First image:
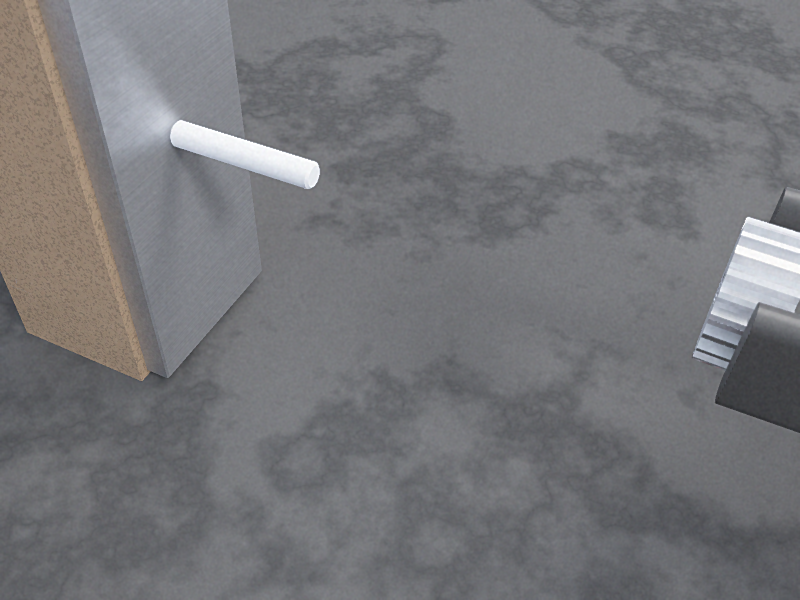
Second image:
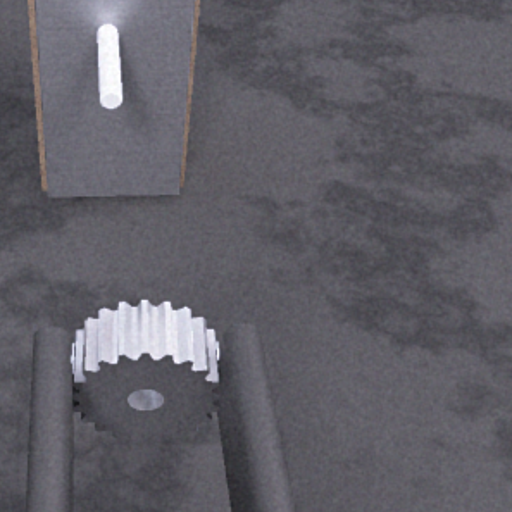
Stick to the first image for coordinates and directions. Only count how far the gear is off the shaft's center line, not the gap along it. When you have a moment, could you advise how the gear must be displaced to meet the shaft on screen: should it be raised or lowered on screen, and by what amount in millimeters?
Lowered, 2.7 mm
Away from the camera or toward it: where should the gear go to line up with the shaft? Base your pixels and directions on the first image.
Toward it
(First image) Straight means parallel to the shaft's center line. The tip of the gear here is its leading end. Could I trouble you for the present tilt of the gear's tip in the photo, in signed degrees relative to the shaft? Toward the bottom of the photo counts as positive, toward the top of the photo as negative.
-2°
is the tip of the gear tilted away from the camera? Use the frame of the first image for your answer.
yes
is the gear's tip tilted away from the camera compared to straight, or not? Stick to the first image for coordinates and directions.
yes
